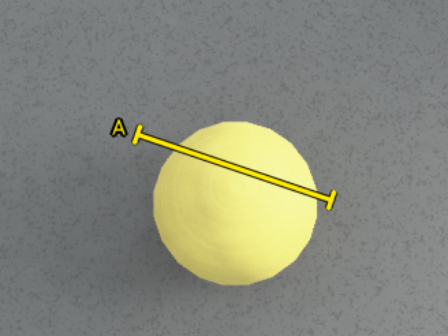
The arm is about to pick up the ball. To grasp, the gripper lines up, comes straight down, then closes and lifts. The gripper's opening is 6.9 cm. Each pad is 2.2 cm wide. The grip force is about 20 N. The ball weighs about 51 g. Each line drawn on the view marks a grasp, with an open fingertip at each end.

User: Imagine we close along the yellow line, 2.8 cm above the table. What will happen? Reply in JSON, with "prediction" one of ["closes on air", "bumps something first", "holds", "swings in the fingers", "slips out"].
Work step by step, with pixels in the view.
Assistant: Open fingertips: (137, 134) and (331, 200)
Way in: clear.
The fingers overlap it by 2.7 cm from their tips.
Width at the pads: 5.3 cm
Once gripped, the pads press on it about 5° from head-on.
Weight: about 51 g
Center of mass: (235, 203), 1.2 cm horizontally from the middle of where it's gripped
The pads can hold that.
Answer: {"prediction": "holds"}
